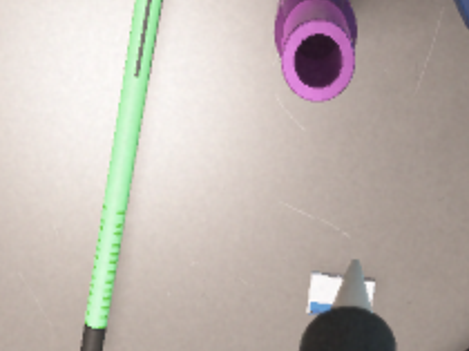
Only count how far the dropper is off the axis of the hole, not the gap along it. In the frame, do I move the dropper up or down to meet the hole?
up

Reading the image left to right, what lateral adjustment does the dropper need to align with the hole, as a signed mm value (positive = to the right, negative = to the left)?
-6 mm

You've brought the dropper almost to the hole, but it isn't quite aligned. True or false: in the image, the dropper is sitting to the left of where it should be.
False

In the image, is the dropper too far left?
No

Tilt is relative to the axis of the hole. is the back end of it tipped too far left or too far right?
left

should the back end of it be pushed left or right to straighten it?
right
